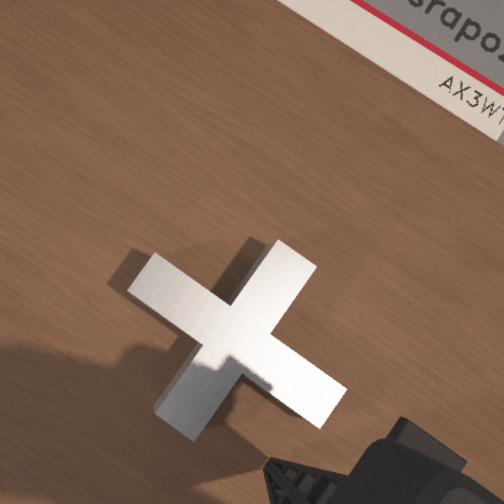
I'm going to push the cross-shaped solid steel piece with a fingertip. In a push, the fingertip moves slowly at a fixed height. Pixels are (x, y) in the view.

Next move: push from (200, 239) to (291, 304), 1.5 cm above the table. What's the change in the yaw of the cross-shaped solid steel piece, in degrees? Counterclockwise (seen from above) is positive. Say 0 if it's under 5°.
-27
